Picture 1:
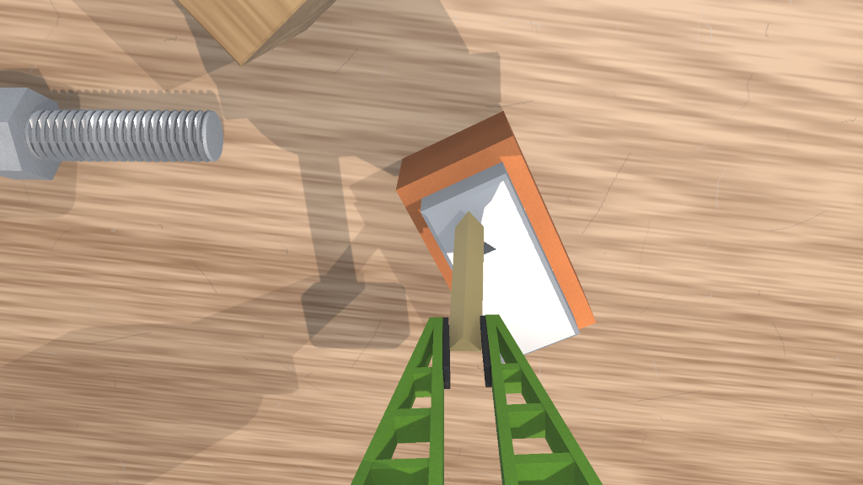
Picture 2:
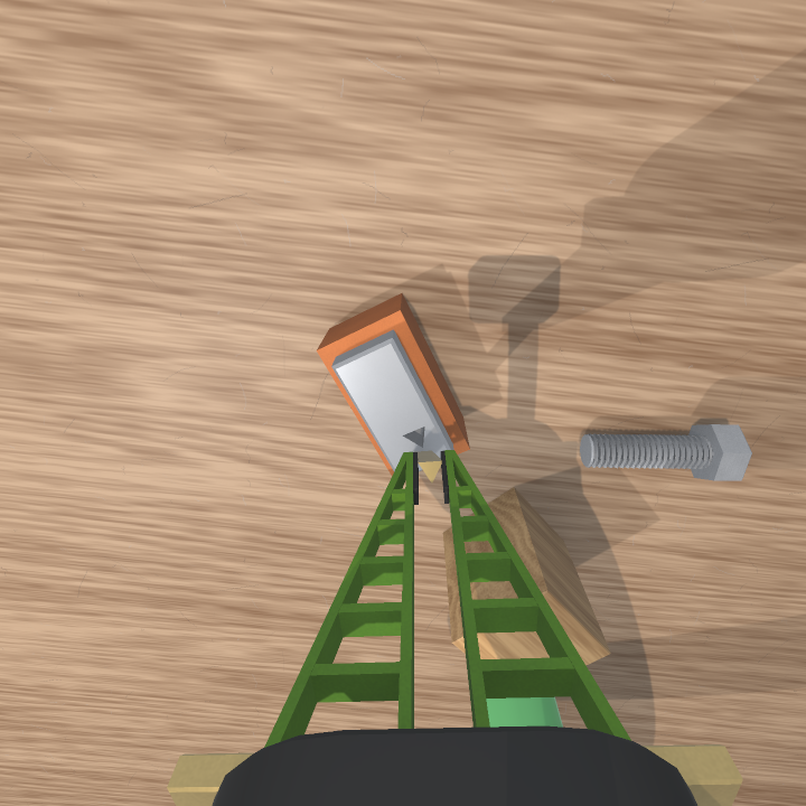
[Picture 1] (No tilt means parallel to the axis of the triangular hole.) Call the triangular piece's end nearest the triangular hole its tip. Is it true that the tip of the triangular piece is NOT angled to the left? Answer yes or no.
yes
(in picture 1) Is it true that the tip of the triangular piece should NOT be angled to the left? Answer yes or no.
no
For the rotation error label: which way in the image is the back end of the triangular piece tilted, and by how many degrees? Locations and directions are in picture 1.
Left, 6°
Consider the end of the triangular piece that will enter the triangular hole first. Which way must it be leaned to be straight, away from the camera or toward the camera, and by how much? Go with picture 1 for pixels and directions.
Away from the camera, 26°
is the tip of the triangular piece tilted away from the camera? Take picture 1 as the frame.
no
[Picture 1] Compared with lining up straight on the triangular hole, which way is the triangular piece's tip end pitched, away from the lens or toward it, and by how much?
Toward the lens, 26°
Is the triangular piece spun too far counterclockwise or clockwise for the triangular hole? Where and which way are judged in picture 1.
Clockwise
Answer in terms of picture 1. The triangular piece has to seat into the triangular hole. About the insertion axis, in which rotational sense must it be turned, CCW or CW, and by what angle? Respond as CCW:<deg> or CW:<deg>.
CCW:22
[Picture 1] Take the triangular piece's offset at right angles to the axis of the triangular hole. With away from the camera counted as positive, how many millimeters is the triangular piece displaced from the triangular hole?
-10.7 mm
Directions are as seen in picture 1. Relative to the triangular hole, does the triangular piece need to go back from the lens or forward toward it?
Back from the lens, 10.7 mm.
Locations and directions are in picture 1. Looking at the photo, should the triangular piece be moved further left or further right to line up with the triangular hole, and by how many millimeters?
Further right, 1.5 mm
